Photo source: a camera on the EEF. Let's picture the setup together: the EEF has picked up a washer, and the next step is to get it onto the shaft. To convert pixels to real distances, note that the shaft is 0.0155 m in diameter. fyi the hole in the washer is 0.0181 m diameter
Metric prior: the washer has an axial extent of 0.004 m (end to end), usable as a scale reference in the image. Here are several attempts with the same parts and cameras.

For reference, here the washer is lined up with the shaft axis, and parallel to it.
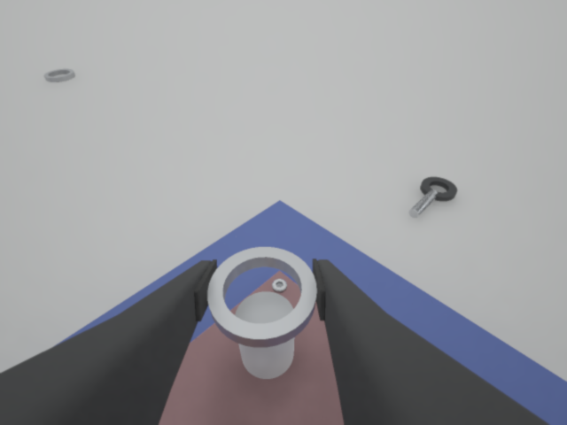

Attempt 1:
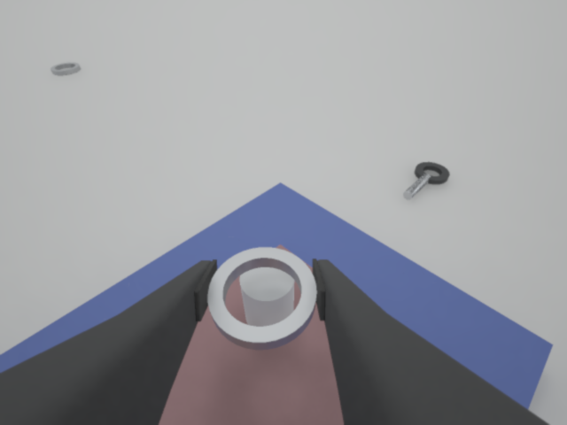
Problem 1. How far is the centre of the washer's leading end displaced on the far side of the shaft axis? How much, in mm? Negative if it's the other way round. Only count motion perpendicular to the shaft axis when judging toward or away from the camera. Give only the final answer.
-12
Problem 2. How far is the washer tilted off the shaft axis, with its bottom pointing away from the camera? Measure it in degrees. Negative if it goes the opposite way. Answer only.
2
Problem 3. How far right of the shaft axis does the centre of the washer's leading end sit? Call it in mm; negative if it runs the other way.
-1
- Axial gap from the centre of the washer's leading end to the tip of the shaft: 8 mm

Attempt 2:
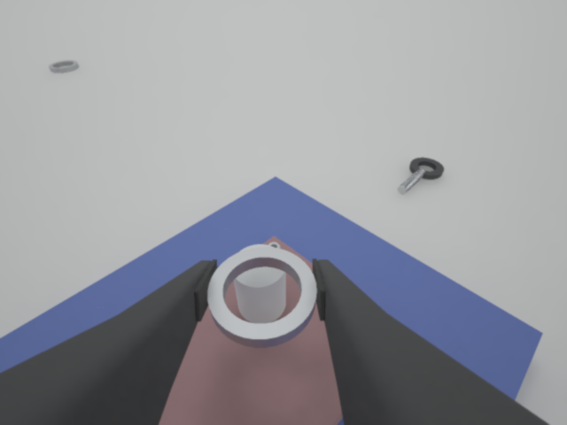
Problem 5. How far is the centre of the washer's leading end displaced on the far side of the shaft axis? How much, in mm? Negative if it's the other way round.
-15
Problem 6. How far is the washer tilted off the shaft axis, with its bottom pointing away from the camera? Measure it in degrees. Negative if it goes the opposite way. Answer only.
0
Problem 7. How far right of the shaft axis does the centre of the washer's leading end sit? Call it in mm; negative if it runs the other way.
0
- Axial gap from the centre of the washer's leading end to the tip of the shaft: 6 mm

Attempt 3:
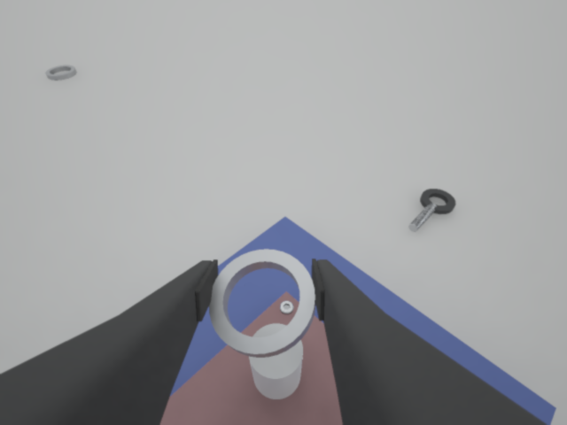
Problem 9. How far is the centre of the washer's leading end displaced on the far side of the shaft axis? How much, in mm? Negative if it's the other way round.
3
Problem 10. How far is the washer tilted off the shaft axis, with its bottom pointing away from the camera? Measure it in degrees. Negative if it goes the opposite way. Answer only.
8
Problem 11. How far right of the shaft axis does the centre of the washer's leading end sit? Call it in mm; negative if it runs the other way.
-2
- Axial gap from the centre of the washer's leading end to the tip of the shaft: 22 mm

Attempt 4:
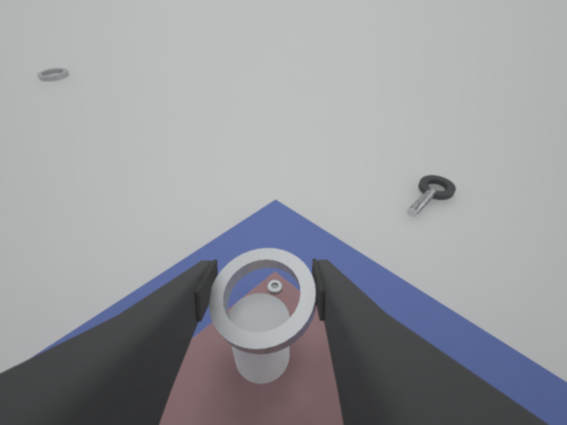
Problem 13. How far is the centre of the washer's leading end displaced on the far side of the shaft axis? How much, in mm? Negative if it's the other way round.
2
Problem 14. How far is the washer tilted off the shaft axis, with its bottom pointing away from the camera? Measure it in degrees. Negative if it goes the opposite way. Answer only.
7
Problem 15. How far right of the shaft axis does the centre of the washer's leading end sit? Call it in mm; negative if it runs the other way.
2
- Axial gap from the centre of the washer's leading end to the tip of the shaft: 6 mm

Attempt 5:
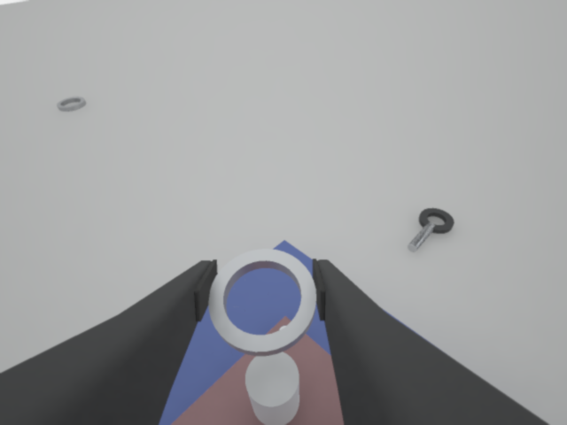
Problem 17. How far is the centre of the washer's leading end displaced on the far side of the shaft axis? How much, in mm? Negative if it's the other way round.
6
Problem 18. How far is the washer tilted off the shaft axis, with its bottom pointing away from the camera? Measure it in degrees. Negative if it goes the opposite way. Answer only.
9
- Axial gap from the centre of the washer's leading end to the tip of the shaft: 29 mm

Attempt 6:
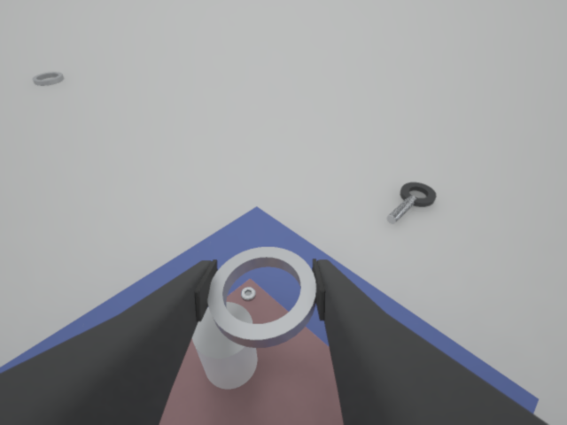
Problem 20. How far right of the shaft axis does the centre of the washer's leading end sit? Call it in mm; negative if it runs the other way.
11
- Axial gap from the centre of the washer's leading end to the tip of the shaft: 11 mm

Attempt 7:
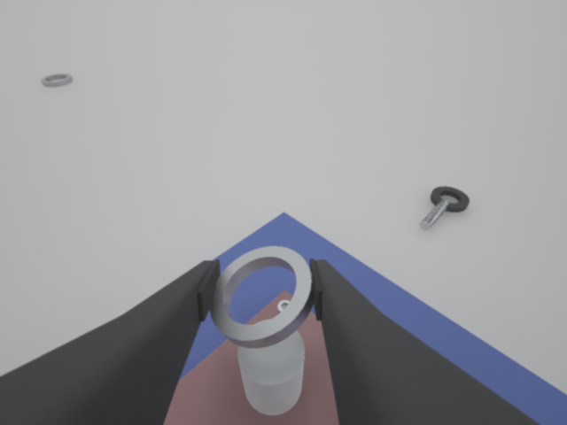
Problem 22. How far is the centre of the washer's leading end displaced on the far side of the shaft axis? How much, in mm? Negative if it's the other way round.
9
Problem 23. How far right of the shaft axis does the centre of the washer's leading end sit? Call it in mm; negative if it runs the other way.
-1
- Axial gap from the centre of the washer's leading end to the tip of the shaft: 7 mm
